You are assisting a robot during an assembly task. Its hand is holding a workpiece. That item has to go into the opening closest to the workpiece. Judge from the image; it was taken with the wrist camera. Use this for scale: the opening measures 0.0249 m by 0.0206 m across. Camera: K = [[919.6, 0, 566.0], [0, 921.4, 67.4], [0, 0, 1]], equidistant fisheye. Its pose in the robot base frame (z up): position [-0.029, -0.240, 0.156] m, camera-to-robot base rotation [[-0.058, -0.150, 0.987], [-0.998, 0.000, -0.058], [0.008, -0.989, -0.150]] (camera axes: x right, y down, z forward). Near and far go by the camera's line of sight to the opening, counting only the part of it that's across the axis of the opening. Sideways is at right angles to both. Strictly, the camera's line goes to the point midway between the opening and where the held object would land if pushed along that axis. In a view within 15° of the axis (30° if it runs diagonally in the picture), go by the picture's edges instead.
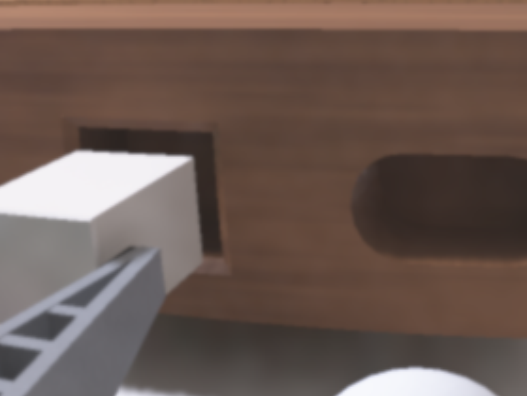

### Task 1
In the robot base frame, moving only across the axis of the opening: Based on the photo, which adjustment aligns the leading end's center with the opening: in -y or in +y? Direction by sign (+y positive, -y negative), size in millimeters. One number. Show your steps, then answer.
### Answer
Move down in the image ≈ -1.1 mm, along [-0.05, -0.50, -0.86]
Move away from the camera ≈ -0.6 mm, along [0.08, 0.86, -0.50]
y: -1.1 × -0.5 + -0.6 × 0.86 = 0.0 mm
Final answer: 0.0
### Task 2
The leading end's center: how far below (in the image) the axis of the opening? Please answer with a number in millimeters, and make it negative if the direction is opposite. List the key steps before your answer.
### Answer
Leading end at [139, 205], opening at [142, 195]
Gap along the axis ≈ 1.5 mm
Pushed straight in, it lands at [143, 203]
Its miss has a component of 6.8 px down in the image
Scale that way ≈ 6.35 px/mm
Offset = 6.8 / 6.35 = 1.1 mm
Final answer: 1.1
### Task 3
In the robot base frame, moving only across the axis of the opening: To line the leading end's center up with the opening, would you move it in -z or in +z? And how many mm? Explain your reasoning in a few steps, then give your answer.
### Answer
Move down in the image ≈ -1.1 mm, along [-0.05, -0.50, -0.86]
Move away from the camera ≈ -0.6 mm, along [0.08, 0.86, -0.50]
z: -1.1 × -0.86 + -0.6 × -0.5 = 1.2 mm
Final answer: 1.2 mm +z
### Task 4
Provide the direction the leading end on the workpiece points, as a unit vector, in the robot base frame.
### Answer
[1.00, -0.09, 0.00]
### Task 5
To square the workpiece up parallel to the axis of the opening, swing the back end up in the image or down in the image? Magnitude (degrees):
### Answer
0°
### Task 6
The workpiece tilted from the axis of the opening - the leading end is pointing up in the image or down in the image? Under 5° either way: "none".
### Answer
none
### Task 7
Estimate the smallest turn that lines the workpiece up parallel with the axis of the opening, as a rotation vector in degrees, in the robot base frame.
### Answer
[0, 0, 0]
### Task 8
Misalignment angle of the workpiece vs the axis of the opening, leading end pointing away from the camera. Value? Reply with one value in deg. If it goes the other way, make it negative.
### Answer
0
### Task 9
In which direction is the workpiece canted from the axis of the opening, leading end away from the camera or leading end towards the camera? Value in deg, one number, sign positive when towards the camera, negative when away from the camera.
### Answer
0
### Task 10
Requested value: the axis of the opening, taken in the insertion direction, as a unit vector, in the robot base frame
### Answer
[1.00, -0.09, 0.00]
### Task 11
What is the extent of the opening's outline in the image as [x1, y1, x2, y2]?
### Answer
[71, 129, 218, 262]
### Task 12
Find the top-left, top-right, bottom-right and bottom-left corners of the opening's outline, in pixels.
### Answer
[71, 129], [207, 134], [218, 262], [85, 250]
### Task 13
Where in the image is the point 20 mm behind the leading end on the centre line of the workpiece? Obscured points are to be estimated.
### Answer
[75, 246]
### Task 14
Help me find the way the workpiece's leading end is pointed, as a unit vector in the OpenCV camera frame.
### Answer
[0.03, -0.15, 0.99]
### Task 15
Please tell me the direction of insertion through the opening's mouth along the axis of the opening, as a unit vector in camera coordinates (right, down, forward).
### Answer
[0.03, -0.15, 0.99]
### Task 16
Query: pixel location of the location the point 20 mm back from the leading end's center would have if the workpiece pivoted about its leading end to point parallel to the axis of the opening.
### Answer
[75, 246]
